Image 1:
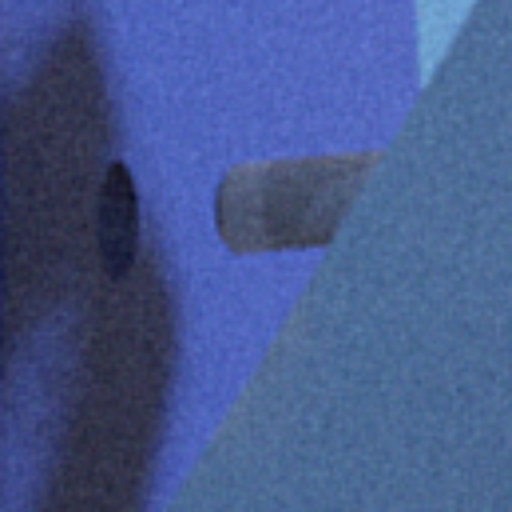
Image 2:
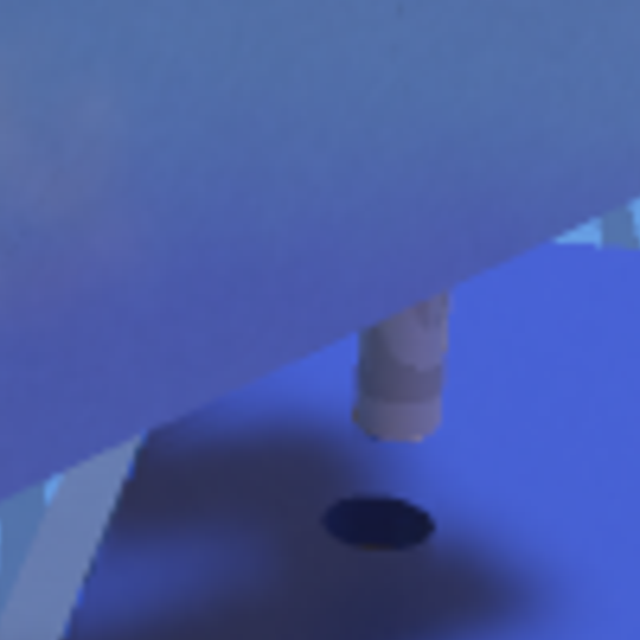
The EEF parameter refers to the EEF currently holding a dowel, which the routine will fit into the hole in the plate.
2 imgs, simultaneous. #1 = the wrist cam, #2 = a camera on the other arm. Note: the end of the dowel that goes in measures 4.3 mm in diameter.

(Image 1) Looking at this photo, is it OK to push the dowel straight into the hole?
Yes. It's lined up and straight, so guide it straight in.
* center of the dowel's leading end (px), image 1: [223, 210]
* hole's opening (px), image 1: [118, 220]
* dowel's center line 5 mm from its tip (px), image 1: [321, 201]
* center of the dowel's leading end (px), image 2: [395, 431]
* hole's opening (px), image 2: [377, 522]
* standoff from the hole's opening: 0.0052 m
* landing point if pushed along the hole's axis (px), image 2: [387, 524]
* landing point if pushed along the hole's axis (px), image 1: [122, 220]
